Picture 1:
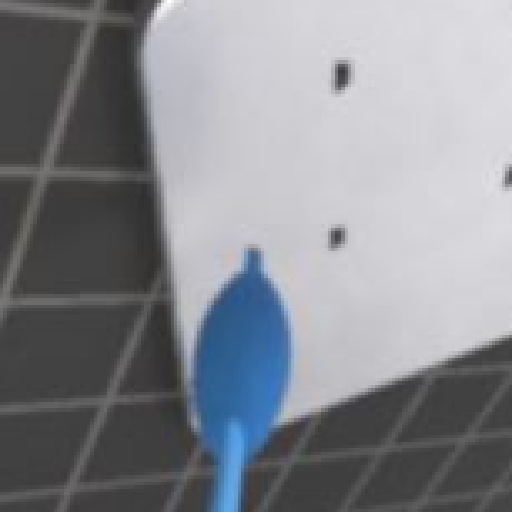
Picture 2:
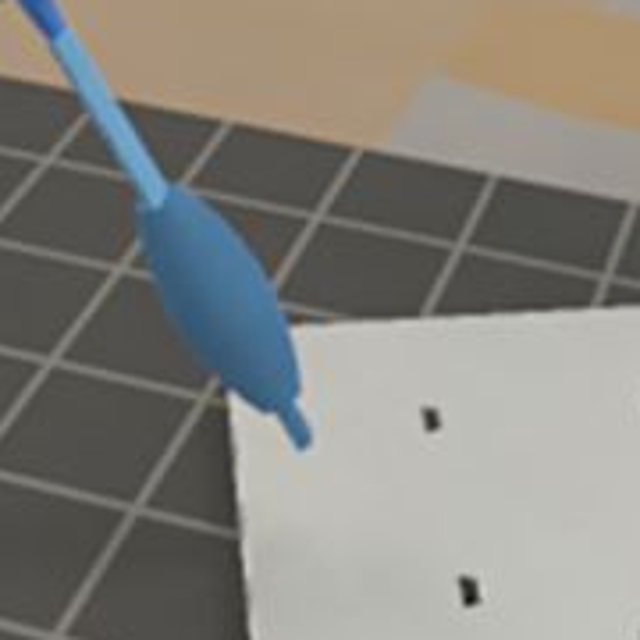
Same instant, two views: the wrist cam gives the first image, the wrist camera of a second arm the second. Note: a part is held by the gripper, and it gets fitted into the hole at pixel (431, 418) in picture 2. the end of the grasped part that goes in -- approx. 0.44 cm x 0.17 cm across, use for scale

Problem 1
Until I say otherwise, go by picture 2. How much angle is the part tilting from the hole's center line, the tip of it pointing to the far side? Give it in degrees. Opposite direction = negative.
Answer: -12
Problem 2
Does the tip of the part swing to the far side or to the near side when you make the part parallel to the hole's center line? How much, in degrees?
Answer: Far side, 12°
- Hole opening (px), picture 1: [343, 77]
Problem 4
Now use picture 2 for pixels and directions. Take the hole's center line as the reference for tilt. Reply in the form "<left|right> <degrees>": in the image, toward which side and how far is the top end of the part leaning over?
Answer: left 29
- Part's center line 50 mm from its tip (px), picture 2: [60, 39]
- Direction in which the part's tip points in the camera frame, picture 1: [0.00, -0.68, 0.73]
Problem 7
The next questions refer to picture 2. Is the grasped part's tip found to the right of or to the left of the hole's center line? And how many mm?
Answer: Left, 14.1 mm
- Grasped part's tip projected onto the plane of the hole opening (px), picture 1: [221, 202]
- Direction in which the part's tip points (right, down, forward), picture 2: [0.45, 0.79, 0.41]
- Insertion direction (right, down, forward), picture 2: [-0.03, 0.78, 0.63]
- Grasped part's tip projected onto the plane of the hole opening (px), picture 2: [305, 508]
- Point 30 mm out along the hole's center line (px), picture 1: [468, 256]
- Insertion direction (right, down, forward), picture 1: [-0.46, -0.76, 0.46]
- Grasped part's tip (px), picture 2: [306, 440]
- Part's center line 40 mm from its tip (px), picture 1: [224, 503]
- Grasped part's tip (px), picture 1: [255, 260]
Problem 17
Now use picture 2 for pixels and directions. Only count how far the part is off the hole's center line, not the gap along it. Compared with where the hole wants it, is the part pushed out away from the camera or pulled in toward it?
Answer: Pulled in
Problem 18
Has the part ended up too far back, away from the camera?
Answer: No
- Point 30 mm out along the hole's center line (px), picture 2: [444, 208]
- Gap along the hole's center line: 10.1 mm
